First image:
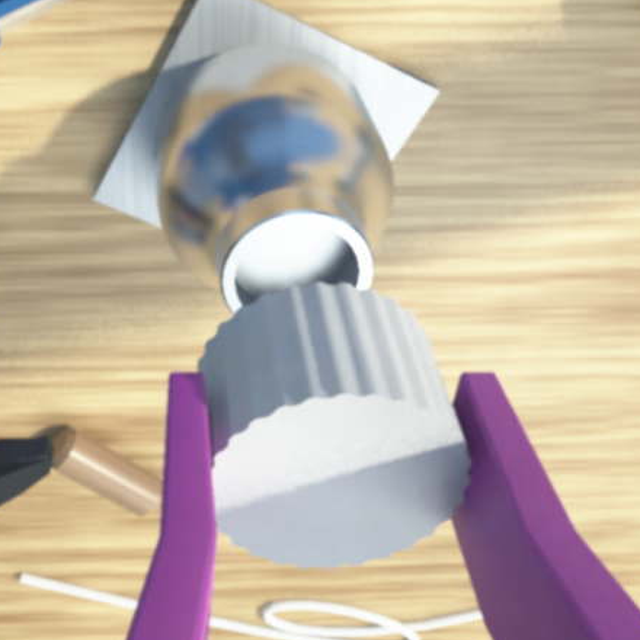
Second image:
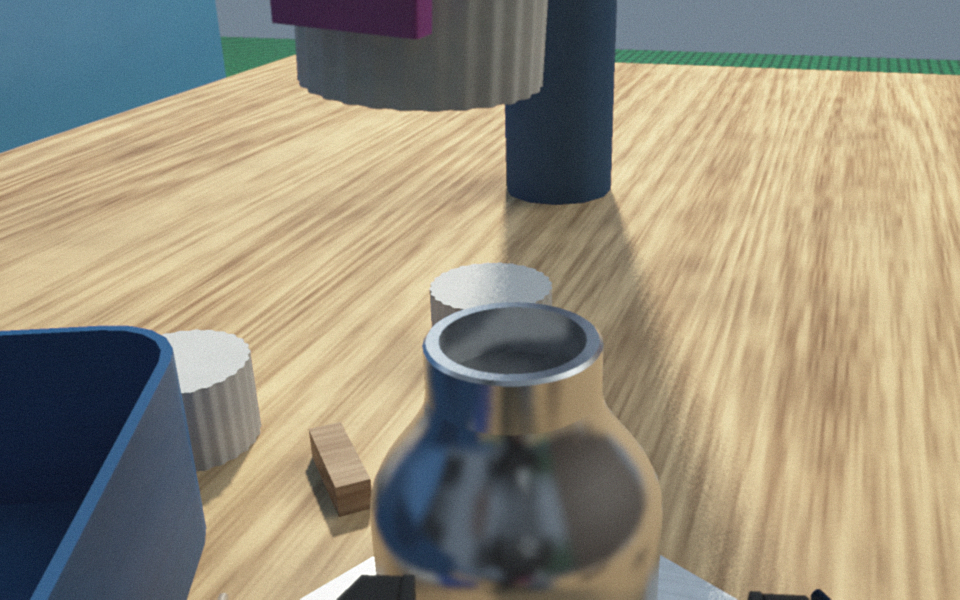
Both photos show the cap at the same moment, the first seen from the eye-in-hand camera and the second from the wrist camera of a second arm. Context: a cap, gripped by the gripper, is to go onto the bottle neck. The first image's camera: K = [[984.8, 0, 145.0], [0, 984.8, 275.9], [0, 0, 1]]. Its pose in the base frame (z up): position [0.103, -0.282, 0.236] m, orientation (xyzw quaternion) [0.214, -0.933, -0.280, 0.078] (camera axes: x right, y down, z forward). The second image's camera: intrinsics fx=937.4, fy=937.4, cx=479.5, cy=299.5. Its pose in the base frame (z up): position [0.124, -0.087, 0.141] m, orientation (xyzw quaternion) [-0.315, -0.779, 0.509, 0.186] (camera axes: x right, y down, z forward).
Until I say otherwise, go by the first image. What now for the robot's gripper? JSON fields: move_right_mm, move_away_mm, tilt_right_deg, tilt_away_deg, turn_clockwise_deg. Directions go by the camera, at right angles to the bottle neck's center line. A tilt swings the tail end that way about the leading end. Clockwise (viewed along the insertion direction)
{"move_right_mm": 1.8, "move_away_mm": 13.7, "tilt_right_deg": 2, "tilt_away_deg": -4, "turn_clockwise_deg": 0}
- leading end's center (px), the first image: [312, 374]
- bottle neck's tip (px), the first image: [297, 278]
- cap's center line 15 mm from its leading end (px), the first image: [327, 442]
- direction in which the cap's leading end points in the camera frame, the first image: [-0.01, -0.62, 0.79]
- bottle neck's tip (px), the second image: [512, 338]
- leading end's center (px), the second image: [420, 79]
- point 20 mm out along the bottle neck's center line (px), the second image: [510, 233]
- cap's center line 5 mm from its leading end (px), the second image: [421, 47]
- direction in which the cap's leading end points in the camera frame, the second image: [-0.03, 0.89, 0.45]
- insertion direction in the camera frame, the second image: [0.03, 0.91, 0.41]
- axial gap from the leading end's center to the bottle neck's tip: 0.0467 m
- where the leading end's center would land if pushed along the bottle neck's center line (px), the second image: [435, 342]
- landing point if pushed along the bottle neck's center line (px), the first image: [274, 227]

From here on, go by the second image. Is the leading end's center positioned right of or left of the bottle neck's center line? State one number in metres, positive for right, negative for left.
-0.0138

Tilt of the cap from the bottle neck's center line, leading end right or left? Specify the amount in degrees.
4 deg left
